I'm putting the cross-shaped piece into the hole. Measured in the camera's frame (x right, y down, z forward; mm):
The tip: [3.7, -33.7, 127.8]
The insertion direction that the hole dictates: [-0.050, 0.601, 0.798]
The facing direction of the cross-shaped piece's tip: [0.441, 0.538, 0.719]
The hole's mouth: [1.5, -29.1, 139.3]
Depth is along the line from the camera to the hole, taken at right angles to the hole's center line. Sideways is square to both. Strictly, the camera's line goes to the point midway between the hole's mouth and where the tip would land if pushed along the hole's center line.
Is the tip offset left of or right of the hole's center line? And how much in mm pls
right, 1.8 mm
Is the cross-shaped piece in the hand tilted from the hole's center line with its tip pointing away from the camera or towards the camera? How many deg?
away, 2.3 degrees
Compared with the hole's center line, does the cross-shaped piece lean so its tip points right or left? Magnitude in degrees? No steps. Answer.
right, 28.9 degrees
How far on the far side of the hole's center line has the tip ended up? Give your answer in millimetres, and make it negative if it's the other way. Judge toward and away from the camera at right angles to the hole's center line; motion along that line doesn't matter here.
-3.2
